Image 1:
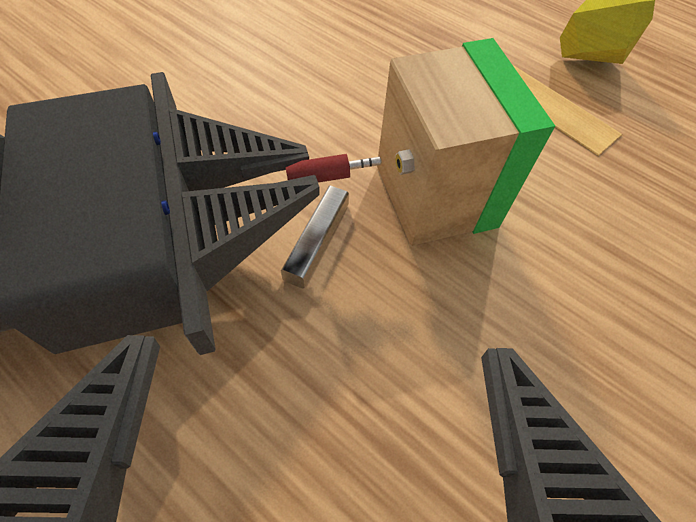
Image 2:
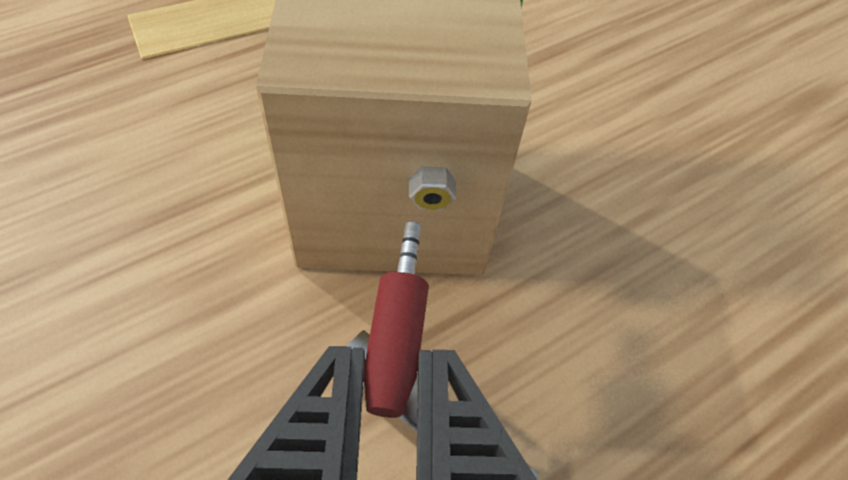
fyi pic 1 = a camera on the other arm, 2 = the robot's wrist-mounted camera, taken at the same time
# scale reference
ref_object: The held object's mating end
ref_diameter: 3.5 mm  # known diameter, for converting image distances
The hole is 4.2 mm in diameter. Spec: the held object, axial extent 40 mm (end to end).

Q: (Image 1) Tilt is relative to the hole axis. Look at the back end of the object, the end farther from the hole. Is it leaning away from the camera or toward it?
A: Away
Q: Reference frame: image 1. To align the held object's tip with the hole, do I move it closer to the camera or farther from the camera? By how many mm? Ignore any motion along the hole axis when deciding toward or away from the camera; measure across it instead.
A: Closer, 3.0 mm
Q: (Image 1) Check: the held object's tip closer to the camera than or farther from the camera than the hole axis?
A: Farther
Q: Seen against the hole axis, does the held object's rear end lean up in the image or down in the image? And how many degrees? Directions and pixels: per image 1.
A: Up, 3 deg
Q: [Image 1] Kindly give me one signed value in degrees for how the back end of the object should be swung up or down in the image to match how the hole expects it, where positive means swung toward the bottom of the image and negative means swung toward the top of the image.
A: +3°
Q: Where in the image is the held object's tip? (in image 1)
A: (381, 160)
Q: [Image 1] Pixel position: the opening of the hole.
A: (398, 163)
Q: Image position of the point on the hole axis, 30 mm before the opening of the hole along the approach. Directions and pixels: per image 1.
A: (329, 177)
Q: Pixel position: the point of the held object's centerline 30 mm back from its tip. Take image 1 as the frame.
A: (310, 171)
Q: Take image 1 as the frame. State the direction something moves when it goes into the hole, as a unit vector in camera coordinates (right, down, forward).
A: [0.96, -0.23, 0.17]
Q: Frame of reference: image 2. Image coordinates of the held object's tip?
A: (413, 224)
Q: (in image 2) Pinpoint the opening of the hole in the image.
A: (432, 198)
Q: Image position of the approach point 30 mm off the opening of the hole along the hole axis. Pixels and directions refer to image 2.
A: (432, 325)
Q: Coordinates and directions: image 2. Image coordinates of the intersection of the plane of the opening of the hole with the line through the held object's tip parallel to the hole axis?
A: (414, 199)
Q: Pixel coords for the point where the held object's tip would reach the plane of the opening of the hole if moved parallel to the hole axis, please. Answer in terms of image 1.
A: (395, 157)
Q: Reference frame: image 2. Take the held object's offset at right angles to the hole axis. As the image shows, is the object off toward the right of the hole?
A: No
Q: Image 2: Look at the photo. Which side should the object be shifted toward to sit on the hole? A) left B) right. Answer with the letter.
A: B
